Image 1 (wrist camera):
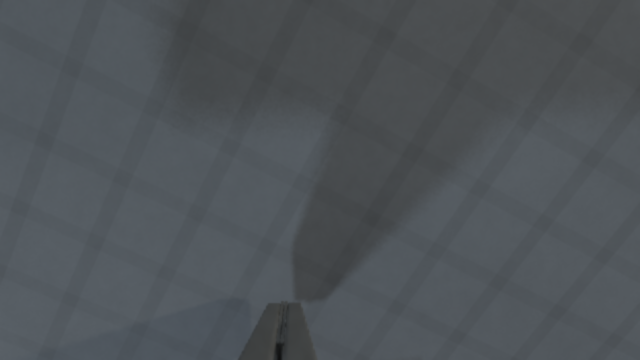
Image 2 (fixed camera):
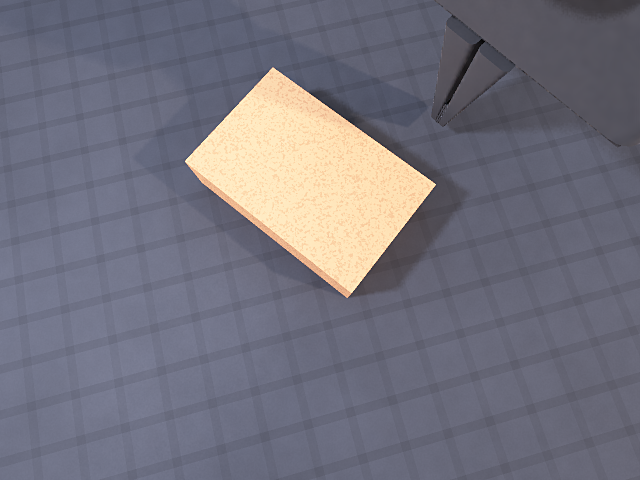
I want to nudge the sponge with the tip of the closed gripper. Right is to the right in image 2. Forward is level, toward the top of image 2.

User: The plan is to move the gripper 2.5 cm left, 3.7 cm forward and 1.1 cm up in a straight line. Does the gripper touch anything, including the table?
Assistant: No
